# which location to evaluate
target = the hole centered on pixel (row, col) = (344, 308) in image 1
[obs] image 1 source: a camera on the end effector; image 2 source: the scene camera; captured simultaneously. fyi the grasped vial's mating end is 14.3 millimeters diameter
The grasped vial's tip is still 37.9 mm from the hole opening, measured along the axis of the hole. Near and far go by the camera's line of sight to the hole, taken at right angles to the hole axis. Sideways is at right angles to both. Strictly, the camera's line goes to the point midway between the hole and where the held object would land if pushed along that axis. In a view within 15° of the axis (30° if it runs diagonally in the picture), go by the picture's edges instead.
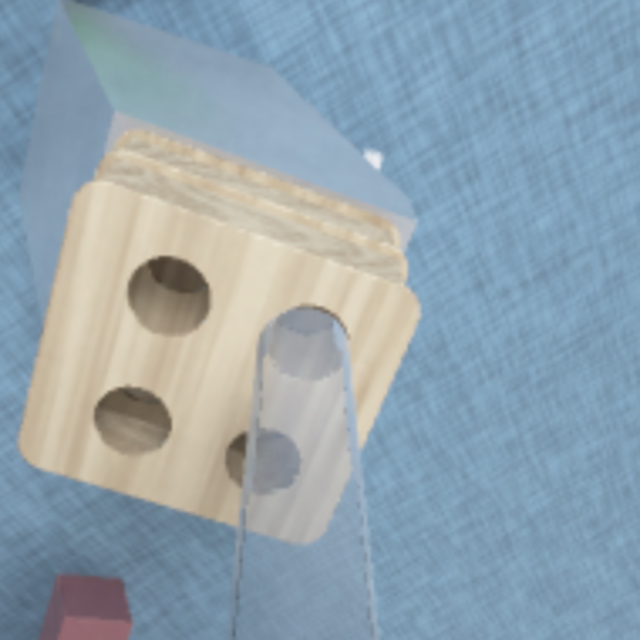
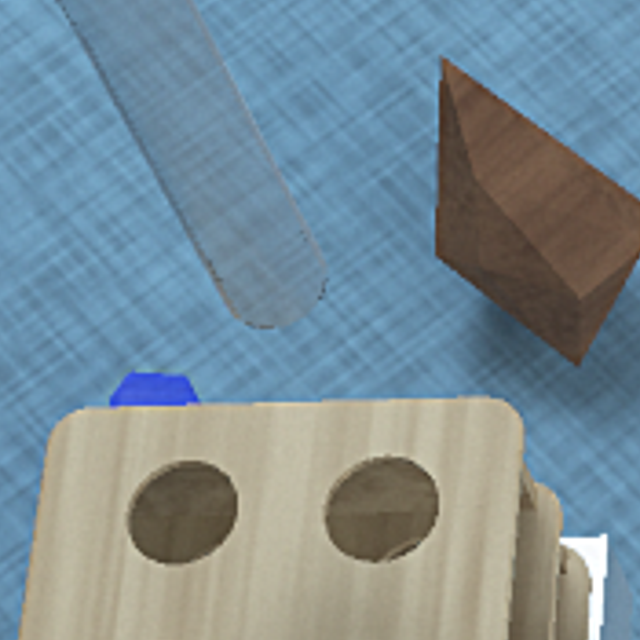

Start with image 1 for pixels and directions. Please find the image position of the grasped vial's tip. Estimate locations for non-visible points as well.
(302, 349)

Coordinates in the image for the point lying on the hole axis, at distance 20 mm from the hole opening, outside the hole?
(308, 387)

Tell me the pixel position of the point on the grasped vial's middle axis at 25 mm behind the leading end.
(302, 423)

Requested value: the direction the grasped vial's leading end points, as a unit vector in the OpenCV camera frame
[0.00, -0.53, 0.85]

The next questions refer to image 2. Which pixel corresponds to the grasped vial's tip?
(276, 284)

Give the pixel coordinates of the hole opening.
(381, 508)

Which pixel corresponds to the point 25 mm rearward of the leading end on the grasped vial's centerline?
(224, 186)

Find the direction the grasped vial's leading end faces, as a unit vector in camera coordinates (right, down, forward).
[0.33, 0.51, 0.79]

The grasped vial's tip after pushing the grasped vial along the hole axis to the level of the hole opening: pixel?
(348, 420)

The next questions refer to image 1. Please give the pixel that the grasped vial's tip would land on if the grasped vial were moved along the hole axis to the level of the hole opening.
(303, 269)

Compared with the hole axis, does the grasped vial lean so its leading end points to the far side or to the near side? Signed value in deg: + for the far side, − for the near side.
0

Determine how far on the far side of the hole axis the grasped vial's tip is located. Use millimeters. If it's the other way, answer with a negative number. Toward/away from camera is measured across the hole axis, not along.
-15

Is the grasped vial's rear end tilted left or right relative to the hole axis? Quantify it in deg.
0°

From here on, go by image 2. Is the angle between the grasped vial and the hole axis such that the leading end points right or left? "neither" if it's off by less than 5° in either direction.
neither
